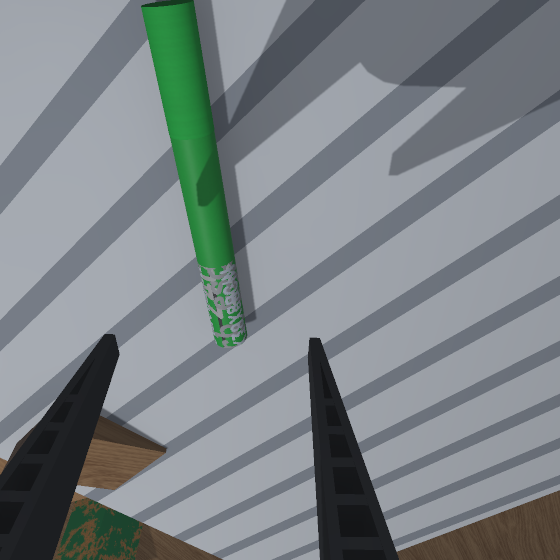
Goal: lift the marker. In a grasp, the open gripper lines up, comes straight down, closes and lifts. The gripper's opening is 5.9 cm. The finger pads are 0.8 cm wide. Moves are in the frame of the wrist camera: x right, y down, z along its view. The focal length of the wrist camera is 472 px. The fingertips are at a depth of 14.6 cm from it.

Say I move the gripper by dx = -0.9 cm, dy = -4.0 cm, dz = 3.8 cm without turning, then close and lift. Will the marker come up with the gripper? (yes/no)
no

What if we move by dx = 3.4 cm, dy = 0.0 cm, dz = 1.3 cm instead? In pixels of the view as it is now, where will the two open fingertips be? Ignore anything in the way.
[233, 339] and [408, 342]

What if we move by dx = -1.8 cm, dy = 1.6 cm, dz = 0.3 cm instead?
[64, 392] and [251, 395]

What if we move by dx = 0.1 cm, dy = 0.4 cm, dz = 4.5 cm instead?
[158, 340] and [304, 342]

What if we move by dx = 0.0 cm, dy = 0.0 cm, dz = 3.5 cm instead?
[148, 331] and [303, 334]
